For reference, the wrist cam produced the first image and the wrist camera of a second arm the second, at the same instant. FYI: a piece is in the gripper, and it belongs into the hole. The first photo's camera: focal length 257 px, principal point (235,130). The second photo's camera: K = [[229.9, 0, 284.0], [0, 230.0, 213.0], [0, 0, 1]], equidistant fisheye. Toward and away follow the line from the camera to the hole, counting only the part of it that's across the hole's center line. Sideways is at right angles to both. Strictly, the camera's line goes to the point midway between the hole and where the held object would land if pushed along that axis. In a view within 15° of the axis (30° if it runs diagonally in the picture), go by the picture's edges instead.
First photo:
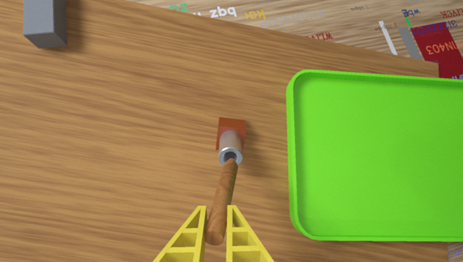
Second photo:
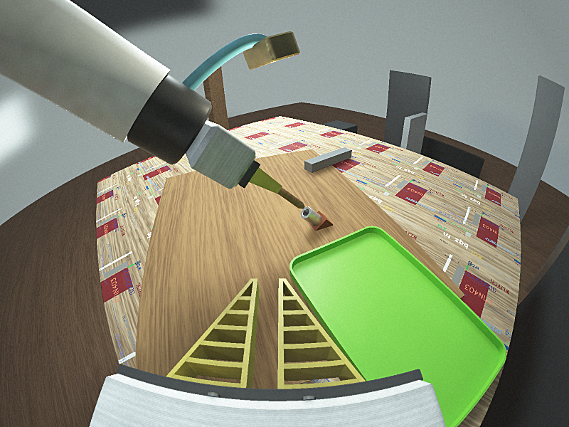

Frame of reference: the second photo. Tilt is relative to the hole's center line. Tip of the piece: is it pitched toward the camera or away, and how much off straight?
Toward, 8°
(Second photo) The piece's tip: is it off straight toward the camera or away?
Toward, by 8°.
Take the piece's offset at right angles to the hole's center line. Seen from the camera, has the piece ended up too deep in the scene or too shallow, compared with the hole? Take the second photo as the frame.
Too shallow
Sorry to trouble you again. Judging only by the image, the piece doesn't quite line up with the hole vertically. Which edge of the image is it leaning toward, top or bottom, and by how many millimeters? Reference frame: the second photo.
Top, 4 mm
